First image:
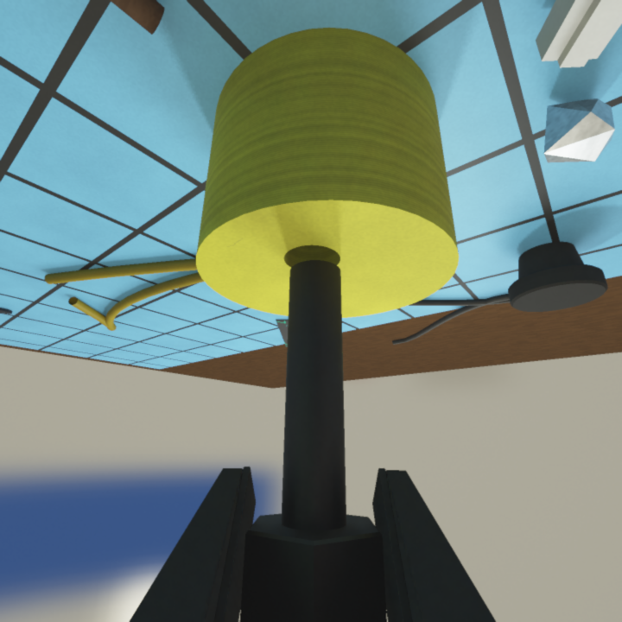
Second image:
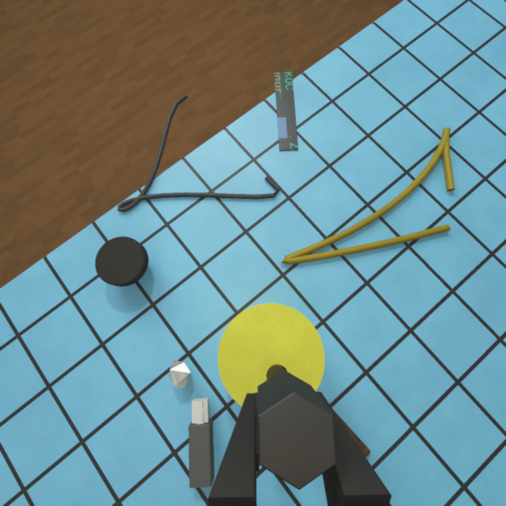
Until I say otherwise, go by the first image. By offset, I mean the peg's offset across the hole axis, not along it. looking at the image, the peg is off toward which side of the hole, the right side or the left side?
the right side

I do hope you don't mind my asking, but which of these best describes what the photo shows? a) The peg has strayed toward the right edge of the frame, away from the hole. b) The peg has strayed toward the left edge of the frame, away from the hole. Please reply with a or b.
a

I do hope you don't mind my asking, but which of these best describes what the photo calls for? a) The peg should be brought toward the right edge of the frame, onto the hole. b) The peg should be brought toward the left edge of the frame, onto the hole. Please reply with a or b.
b
